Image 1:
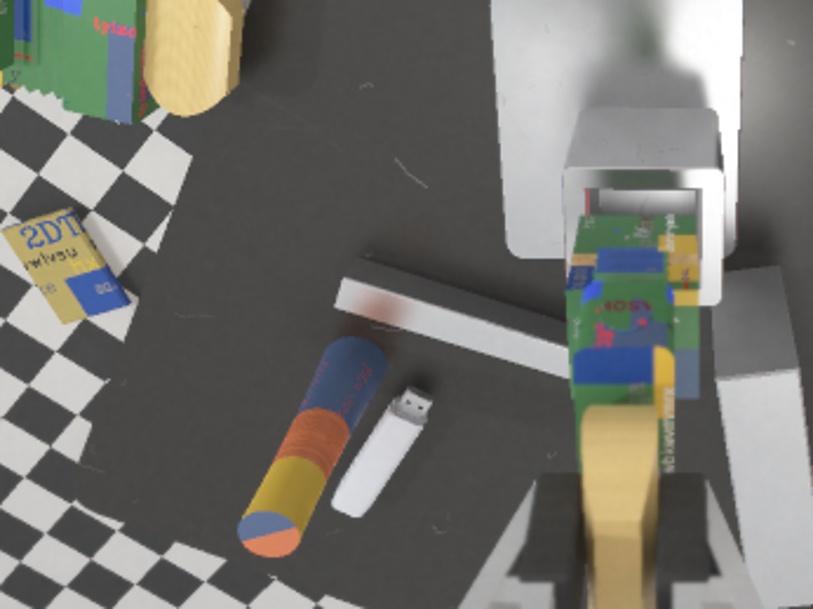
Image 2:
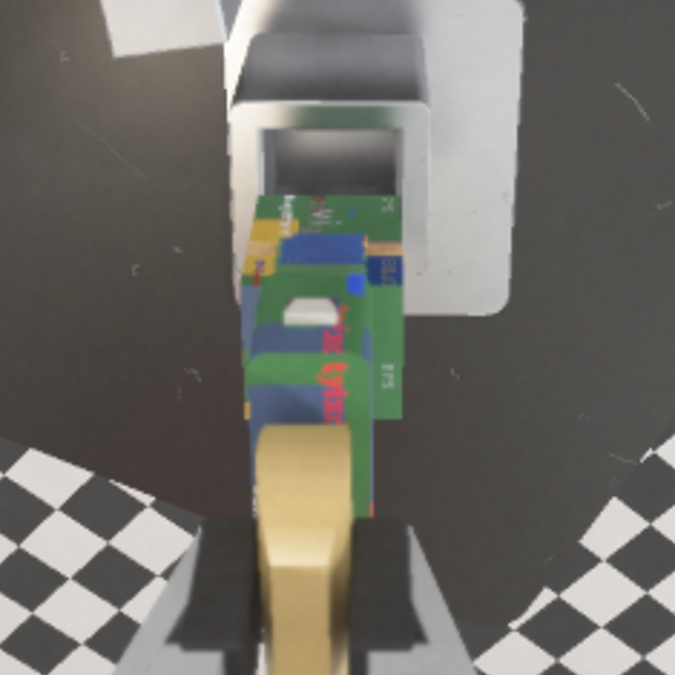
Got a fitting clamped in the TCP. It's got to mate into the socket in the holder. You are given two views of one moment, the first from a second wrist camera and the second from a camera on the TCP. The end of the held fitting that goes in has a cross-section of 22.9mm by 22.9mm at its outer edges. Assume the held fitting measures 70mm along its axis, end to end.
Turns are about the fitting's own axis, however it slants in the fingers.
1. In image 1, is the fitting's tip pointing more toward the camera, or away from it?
away
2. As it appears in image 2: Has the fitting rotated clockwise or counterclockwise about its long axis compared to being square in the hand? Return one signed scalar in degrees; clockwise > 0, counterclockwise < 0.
0.0
